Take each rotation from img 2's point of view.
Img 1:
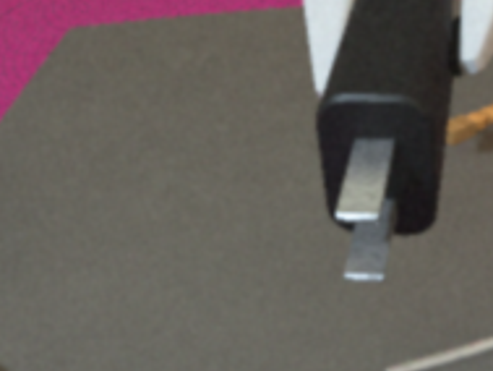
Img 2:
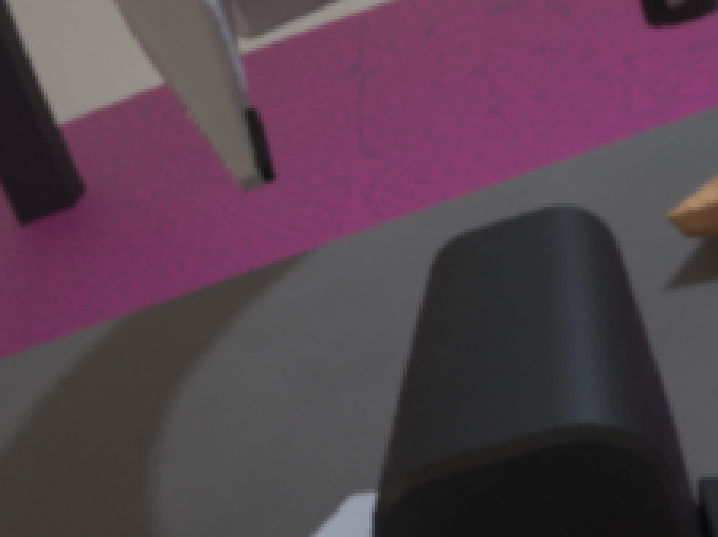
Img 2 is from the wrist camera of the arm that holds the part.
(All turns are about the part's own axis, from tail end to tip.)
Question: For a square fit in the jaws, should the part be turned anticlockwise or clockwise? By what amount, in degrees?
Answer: clockwise, 15°
